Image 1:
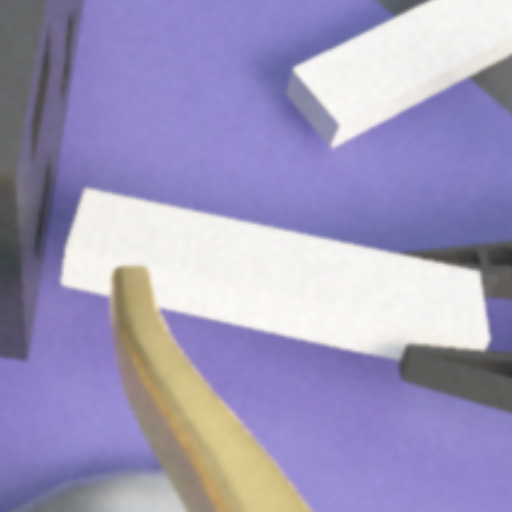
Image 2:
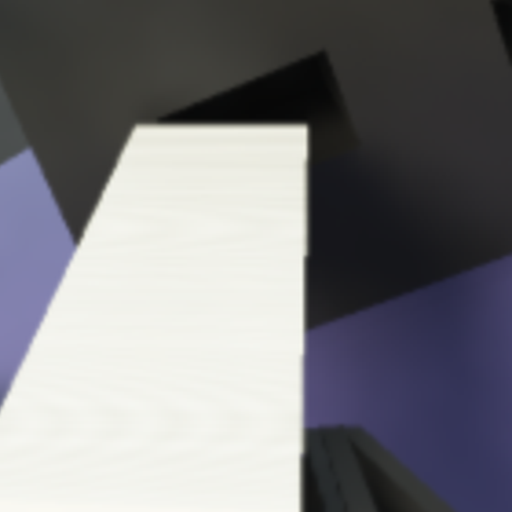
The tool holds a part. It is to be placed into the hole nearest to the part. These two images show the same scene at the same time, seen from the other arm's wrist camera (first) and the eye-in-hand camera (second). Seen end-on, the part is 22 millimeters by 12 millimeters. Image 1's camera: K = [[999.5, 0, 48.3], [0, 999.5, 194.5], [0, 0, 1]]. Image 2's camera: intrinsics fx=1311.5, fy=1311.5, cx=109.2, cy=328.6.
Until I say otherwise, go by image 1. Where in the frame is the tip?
(73, 235)
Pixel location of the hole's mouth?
(42, 207)
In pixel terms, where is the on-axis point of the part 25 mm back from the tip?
(176, 258)
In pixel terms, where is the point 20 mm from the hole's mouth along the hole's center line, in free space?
(124, 217)
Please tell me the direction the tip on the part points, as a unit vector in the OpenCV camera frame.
[-0.97, -0.21, 0.12]
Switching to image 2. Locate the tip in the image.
(220, 170)
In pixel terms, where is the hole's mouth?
(258, 132)
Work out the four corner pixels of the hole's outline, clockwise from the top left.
(156, 119), (325, 49), (361, 146), (195, 212)
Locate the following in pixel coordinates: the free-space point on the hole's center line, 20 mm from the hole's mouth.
(268, 169)
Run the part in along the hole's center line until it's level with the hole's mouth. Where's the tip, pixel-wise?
(218, 155)
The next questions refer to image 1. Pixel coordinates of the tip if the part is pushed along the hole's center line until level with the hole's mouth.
(39, 231)
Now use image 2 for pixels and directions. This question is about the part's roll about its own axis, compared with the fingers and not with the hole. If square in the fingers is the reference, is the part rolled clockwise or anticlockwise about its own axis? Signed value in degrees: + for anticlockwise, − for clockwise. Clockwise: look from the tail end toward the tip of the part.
0
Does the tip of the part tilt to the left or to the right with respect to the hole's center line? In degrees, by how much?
5 deg right
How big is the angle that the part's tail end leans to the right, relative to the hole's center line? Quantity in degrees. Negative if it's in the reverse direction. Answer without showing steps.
-5
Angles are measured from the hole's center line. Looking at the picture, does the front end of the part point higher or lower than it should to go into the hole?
higher
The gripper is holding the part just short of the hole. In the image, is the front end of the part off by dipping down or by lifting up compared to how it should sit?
up
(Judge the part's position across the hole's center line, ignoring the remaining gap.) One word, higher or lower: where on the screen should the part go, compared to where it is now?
higher
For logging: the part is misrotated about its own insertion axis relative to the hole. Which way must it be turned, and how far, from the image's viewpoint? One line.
counterclockwise 21 degrees
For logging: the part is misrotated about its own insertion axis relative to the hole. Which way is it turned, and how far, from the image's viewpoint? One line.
clockwise 21 degrees
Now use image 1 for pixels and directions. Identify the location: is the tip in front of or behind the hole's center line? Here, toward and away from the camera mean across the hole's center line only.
in front
